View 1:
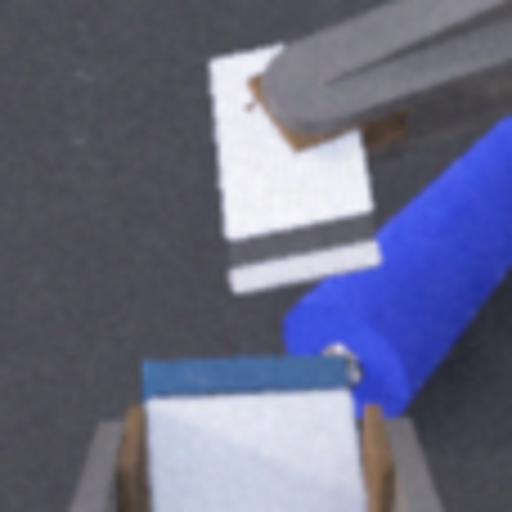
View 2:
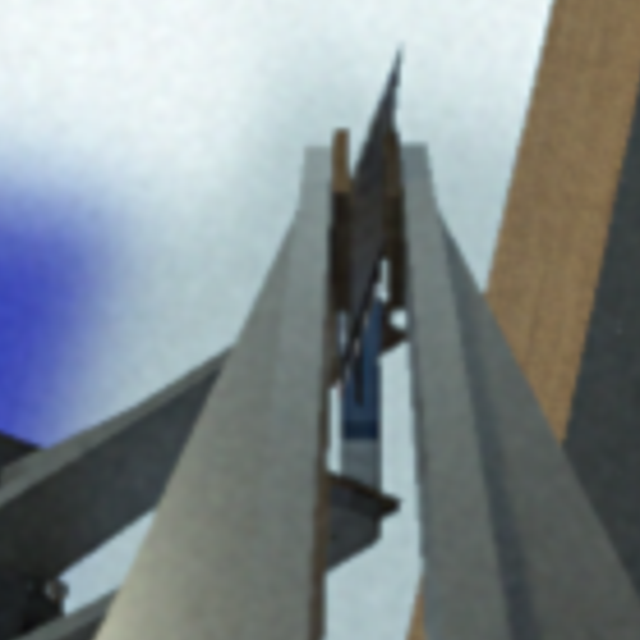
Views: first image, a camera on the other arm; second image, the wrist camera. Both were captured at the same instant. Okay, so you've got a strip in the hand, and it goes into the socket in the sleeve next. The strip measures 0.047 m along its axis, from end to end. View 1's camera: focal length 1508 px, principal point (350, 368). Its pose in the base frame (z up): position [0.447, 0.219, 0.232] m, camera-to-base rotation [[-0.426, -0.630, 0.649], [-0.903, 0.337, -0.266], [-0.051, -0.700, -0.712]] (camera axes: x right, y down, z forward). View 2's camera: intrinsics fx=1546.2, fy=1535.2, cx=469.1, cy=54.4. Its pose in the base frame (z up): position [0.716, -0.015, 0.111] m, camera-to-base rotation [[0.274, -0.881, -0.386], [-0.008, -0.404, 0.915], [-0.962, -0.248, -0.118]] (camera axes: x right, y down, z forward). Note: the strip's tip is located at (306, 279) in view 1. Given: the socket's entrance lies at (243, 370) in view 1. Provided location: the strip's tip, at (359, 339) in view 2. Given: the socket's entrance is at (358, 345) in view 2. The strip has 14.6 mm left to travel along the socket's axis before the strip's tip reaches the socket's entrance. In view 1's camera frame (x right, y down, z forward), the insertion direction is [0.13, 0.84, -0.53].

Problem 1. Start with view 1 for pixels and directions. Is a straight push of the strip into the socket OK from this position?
Not yet. Swing the strip's tail end 3.2 degrees towards the camera, pivoting on its tip. Turn it 15.9 degrees counterclockwise, as seen from its tail end. Shift the strip 0.010 m left and 0.001 m towards the camera. Then push it straight in.
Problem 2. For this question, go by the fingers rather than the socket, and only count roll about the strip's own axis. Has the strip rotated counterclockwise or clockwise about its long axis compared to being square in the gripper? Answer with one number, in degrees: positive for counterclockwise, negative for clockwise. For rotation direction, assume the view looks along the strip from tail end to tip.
-16.0
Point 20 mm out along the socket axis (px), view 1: (231, 251)
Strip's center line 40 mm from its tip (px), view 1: (280, 79)
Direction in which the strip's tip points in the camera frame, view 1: [0.12, 0.81, -0.57]
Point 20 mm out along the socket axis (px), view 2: (358, 257)
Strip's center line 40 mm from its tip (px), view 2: (376, 137)
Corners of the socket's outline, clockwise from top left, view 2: (354, 289), (362, 289), (363, 405), (355, 405)
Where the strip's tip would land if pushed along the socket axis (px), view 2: (359, 401)
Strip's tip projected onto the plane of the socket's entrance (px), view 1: (318, 367)
